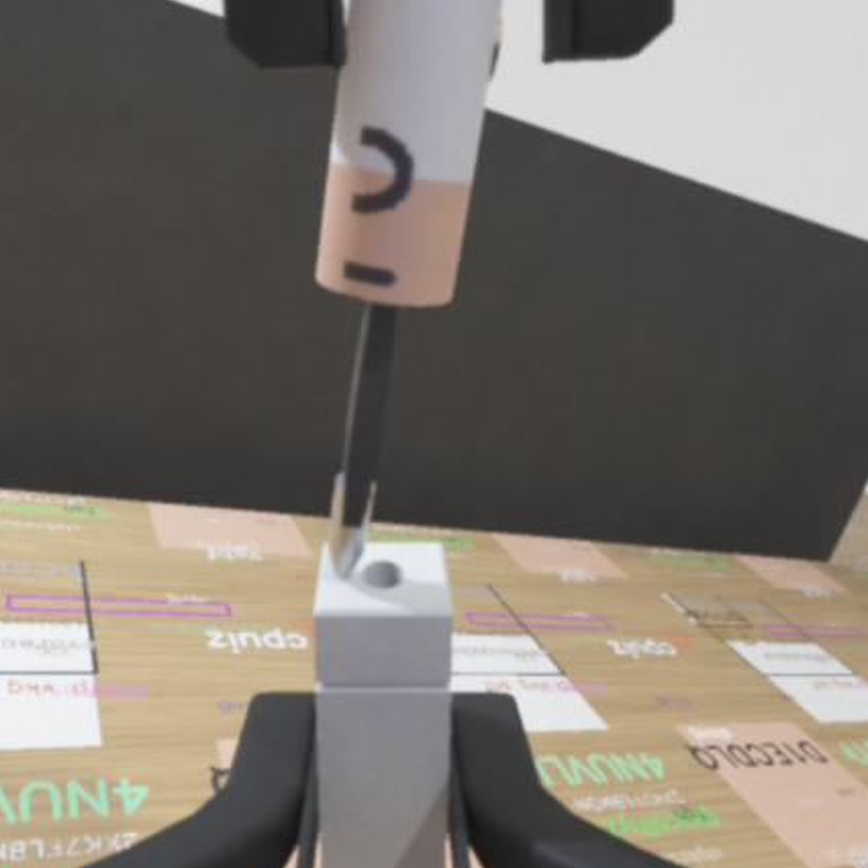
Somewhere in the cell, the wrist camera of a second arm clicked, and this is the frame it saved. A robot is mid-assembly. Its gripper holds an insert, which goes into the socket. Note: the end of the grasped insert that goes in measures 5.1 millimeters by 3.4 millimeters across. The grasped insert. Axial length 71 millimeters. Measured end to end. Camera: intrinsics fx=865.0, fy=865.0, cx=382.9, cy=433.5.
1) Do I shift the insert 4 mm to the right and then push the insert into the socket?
No. Swing the insert's back end 8° to the left and 2° away from the viewer, pivoting on its tip. Twist it 2° clockwise, as seen from its back end. Then make that move, and slide it straight in.
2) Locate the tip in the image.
(342, 572)
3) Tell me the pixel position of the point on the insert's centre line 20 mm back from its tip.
(373, 362)
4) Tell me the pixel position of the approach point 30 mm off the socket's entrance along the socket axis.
(383, 238)
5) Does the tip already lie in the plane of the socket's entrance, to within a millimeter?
yes
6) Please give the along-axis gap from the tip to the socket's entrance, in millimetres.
0
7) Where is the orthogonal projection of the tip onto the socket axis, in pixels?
(383, 570)
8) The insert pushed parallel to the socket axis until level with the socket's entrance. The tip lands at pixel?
(342, 575)
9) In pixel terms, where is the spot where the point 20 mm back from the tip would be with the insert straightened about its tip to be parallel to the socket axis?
(338, 358)
